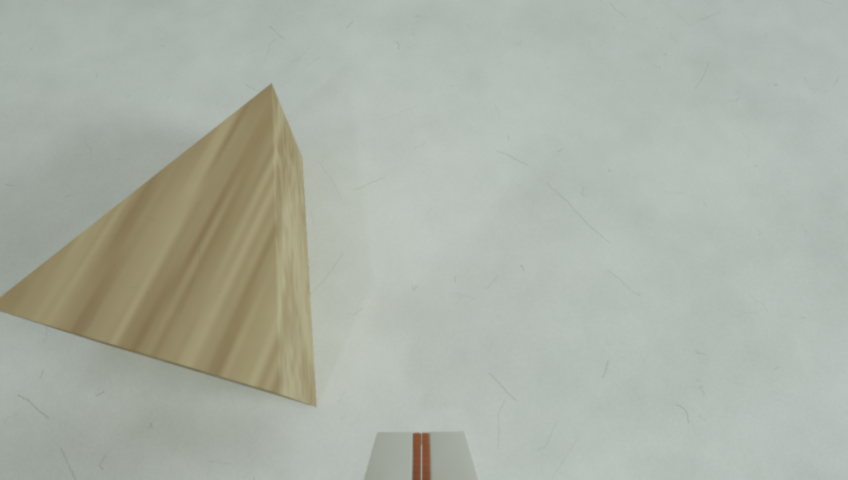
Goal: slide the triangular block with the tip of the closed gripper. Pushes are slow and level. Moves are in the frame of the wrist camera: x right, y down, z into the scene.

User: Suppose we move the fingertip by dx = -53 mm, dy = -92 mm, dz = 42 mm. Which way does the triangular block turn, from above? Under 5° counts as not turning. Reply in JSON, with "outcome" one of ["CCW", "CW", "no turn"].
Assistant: {"outcome": "CCW"}
